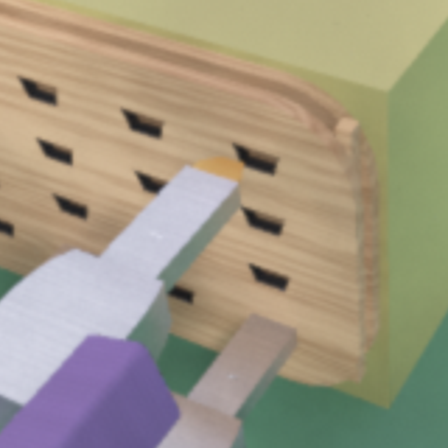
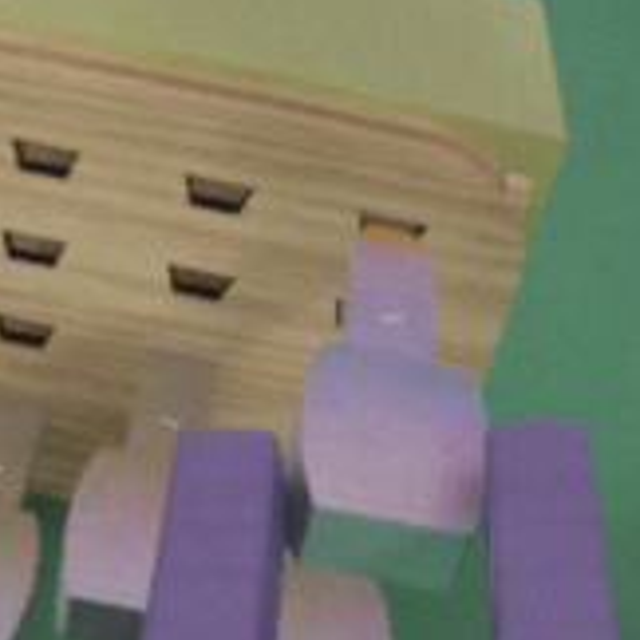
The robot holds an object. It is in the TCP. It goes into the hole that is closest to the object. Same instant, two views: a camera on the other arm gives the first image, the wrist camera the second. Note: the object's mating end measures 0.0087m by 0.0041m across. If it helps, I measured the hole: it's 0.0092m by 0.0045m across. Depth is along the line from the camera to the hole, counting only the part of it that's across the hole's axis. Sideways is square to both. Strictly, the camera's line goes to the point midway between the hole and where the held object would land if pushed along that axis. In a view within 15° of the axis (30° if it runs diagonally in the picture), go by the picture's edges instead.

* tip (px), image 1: [232, 164]
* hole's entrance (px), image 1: [256, 160]
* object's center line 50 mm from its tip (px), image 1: [48, 368]
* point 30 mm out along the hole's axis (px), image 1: [160, 269]
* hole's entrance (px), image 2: [389, 233]
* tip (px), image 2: [389, 235]
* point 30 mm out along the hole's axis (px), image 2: [386, 367]
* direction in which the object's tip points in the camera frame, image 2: [-0.01, -0.60, 0.80]
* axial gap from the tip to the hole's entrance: 6 mm
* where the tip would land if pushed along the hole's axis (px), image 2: [390, 211]
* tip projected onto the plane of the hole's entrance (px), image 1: [250, 144]
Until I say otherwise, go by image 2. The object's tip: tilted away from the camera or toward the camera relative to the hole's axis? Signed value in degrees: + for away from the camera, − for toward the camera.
0
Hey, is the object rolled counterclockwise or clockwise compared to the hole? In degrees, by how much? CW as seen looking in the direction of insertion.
0 degrees
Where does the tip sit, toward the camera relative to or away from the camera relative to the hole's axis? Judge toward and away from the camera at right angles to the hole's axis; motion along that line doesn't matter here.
toward
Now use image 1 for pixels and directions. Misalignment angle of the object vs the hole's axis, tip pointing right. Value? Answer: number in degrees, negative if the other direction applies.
0
